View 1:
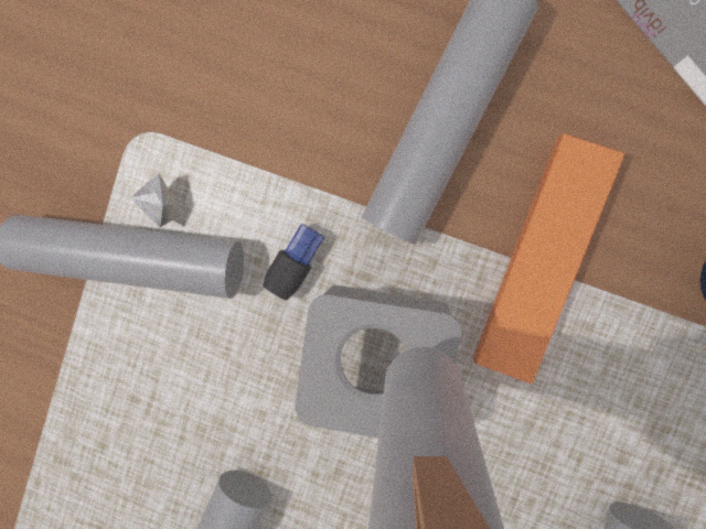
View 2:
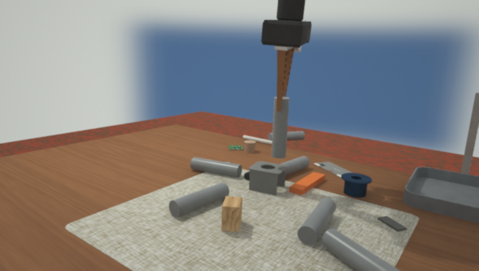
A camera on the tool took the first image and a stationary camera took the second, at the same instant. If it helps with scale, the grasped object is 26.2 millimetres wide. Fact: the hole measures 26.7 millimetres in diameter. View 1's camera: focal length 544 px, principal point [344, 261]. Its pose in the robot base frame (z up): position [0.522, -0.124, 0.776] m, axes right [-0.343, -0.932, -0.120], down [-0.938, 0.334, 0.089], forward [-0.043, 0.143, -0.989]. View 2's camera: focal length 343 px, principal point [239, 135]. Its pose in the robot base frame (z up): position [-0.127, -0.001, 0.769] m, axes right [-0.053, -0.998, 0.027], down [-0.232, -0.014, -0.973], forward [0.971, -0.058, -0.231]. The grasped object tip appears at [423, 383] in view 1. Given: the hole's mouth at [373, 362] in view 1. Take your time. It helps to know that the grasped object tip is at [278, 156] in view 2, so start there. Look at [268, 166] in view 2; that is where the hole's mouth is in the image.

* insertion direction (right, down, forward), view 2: [-0.03, 0.97, 0.23]
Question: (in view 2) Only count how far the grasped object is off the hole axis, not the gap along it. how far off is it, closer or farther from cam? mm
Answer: closer, 4 mm
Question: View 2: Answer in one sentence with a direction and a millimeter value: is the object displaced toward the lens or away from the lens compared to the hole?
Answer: It is displaced 4 mm toward the lens.
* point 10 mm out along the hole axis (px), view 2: [268, 161]
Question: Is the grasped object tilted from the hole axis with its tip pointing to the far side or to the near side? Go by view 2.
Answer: far side
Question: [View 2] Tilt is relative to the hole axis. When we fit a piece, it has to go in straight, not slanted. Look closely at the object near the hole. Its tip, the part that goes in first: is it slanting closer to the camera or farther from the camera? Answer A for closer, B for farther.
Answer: B
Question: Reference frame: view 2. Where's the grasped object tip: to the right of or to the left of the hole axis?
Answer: right
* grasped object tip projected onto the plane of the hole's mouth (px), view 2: [278, 167]
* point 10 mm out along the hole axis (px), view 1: [372, 369]
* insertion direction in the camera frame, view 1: [0.12, -0.09, 0.99]
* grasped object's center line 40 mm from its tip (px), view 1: [427, 435]
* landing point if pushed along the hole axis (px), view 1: [421, 365]
